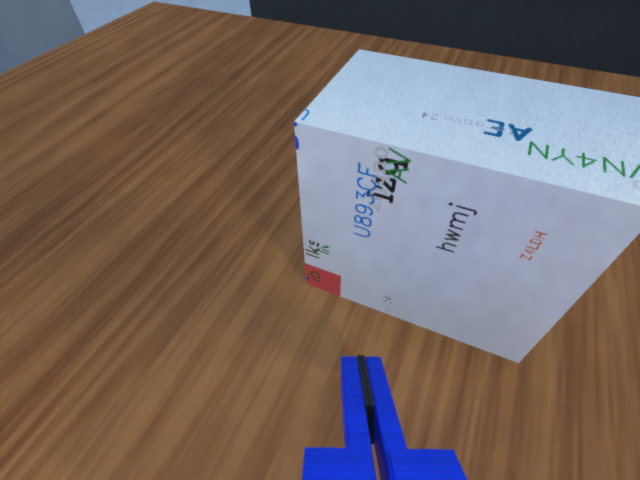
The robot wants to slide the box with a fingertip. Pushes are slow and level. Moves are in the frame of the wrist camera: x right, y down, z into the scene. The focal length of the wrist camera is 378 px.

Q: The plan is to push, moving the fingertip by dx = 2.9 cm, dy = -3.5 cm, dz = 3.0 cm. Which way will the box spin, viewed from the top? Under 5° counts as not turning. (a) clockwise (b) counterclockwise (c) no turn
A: c

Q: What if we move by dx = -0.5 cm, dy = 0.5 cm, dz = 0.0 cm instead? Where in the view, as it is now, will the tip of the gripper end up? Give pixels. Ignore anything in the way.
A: (346, 383)

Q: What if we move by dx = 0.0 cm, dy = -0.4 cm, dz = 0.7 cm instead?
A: (358, 355)

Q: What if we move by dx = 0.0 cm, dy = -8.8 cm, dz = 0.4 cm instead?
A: (359, 153)
